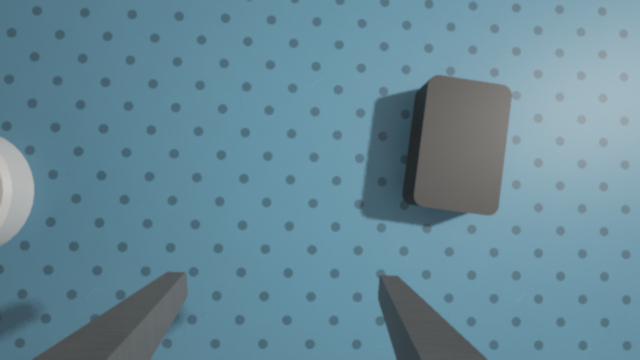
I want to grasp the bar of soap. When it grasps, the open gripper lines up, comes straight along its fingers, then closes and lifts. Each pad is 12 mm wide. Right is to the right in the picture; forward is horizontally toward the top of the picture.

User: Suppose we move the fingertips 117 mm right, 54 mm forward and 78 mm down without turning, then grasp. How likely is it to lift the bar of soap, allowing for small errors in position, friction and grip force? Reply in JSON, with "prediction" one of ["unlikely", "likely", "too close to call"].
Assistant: {"prediction": "likely"}
